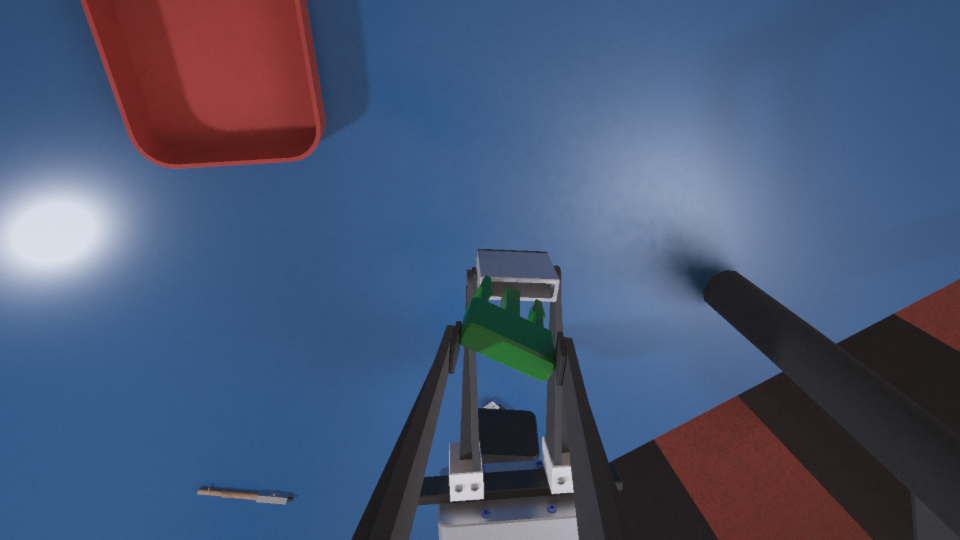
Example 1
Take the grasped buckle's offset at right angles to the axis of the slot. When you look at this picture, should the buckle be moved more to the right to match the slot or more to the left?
right

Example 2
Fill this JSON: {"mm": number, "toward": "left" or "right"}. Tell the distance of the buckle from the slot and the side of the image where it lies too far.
{"mm": 4.1, "toward": "left"}

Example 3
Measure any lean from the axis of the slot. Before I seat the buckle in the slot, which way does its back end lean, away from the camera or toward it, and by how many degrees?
Toward the camera, by 8 degrees.

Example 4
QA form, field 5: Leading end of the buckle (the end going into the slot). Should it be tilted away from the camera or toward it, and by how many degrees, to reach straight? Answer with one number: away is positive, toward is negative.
-8°

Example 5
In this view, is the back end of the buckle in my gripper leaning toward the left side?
Yes

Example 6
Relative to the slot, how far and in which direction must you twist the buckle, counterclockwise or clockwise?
Twist it 21° counterclockwise.

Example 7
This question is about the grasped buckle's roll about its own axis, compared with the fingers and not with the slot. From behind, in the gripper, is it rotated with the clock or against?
with

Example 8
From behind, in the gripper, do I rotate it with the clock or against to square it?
against
